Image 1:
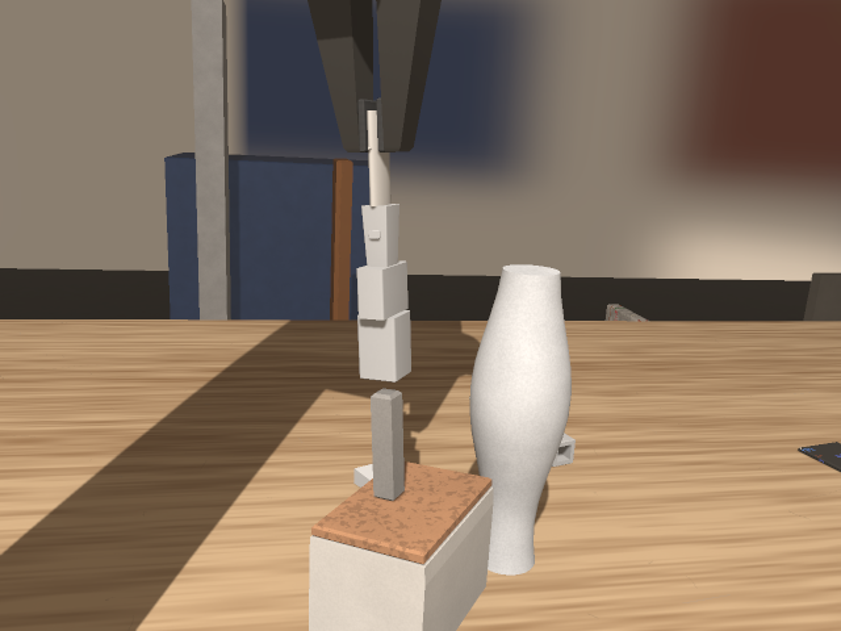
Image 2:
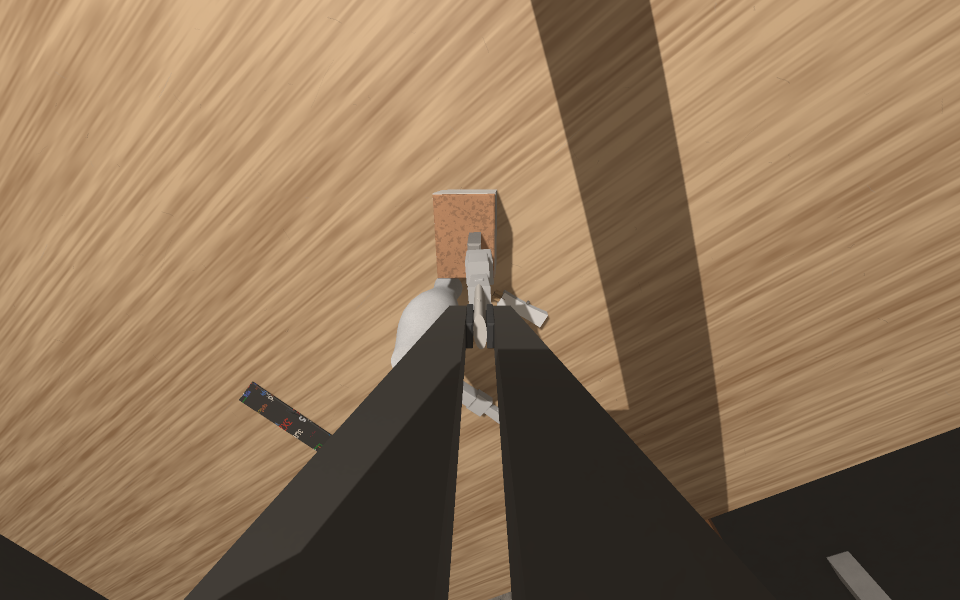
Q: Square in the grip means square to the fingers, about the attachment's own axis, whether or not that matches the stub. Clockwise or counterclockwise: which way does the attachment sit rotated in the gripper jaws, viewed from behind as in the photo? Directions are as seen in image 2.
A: Counterclockwise

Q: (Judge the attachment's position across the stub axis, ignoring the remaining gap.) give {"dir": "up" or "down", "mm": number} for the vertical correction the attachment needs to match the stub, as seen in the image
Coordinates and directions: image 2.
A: {"dir": "up", "mm": 4.8}

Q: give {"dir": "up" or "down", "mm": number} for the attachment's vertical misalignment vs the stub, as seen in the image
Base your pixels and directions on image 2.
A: {"dir": "down", "mm": 4.8}

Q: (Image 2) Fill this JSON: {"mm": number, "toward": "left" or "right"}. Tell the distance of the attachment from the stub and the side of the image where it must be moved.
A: {"mm": 2.8, "toward": "left"}
